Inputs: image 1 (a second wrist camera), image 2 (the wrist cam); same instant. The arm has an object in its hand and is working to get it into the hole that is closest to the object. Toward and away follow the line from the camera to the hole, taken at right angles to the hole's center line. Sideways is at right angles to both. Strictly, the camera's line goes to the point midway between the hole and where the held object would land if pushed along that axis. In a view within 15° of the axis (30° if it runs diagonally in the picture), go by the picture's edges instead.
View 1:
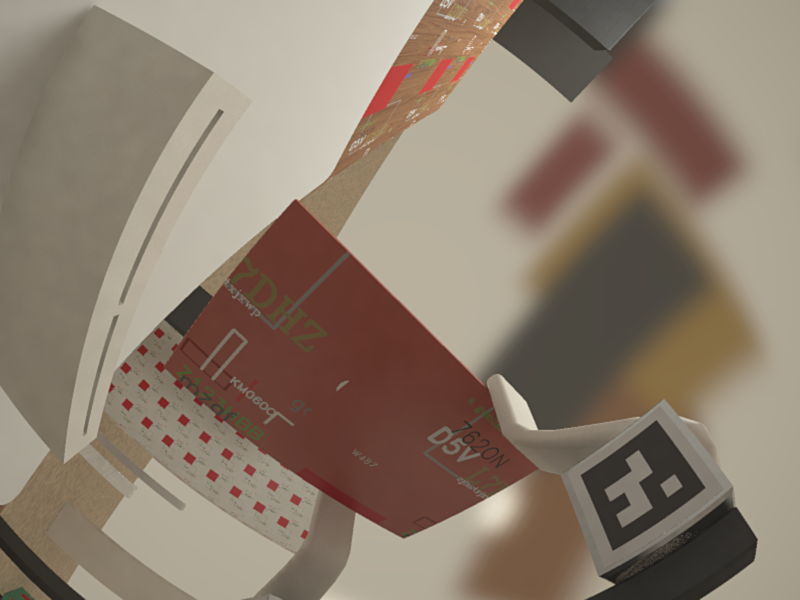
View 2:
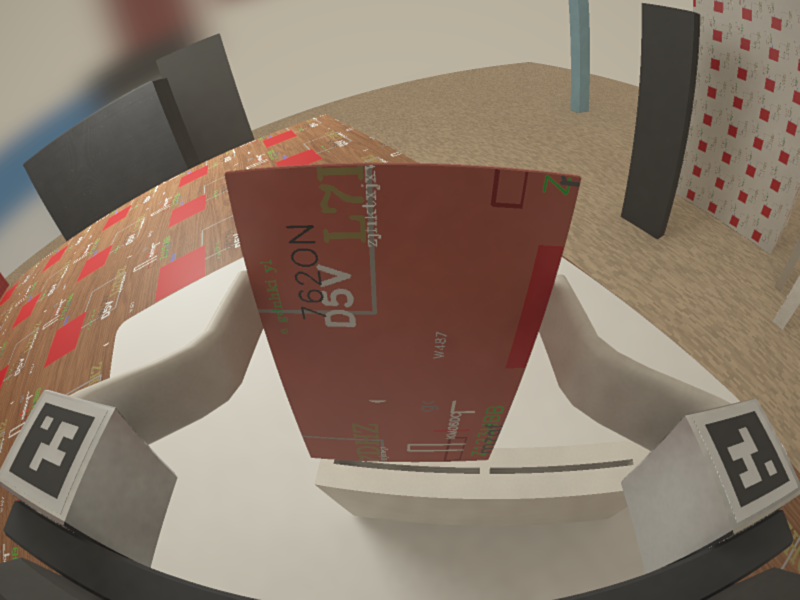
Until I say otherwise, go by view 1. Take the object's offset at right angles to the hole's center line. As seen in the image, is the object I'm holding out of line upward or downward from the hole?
downward

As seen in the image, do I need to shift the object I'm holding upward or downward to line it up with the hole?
upward

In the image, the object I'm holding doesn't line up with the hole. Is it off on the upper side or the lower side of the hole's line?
lower

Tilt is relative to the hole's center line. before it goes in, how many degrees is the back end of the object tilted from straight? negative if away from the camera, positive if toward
-10.1°

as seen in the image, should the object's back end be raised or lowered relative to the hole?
it should be raised.

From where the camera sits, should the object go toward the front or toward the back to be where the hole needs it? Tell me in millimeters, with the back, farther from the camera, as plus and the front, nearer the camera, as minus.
+4 mm

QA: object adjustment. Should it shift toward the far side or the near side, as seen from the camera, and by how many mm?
Far side, 4 mm

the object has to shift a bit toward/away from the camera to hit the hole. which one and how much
away, 4 mm
